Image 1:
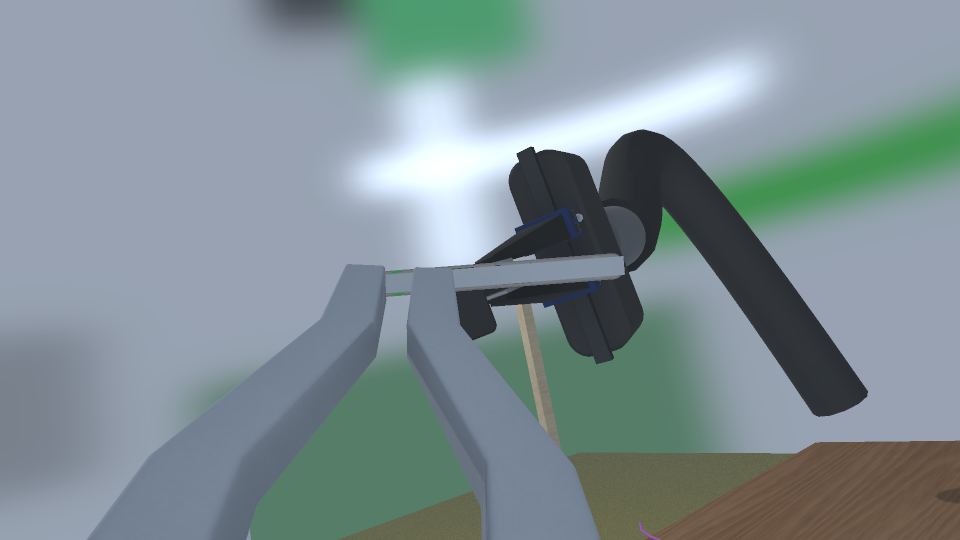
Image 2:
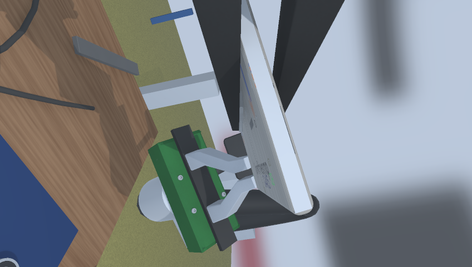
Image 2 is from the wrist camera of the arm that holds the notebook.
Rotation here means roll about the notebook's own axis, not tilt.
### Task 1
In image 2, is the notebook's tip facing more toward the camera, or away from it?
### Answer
Away
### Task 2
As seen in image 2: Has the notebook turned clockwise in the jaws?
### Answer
No
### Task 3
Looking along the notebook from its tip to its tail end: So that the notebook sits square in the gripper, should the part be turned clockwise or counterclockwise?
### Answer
Counterclockwise
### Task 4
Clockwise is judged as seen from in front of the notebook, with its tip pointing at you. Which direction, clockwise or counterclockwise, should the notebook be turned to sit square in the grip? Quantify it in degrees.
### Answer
Counterclockwise, 16 degrees
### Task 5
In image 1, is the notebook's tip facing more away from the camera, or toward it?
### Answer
Toward
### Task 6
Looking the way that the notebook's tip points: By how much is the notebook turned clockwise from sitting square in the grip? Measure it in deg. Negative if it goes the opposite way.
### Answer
-16
